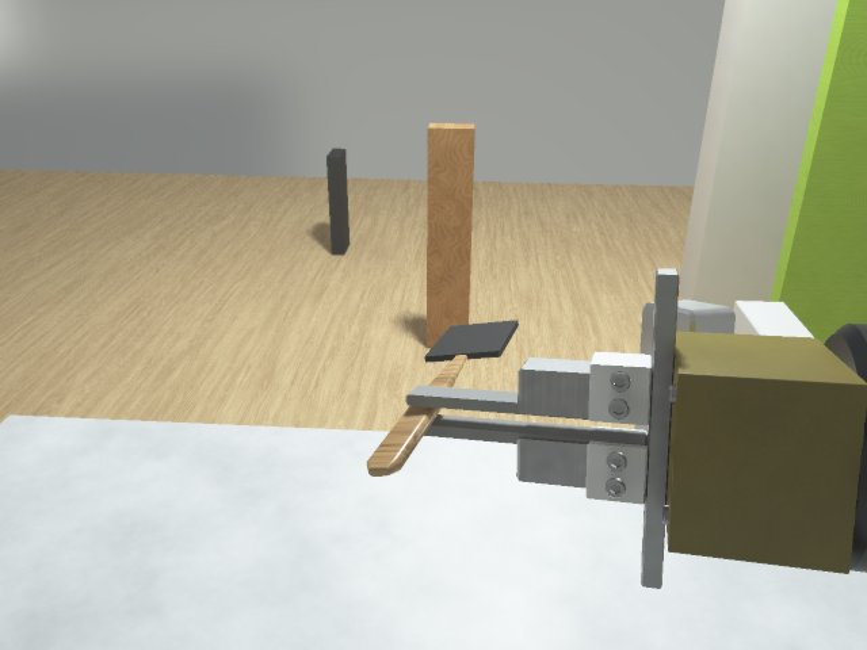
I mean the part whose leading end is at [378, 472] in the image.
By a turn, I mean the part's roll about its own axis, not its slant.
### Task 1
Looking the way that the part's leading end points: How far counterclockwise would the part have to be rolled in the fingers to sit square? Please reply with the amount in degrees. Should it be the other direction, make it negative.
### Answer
8
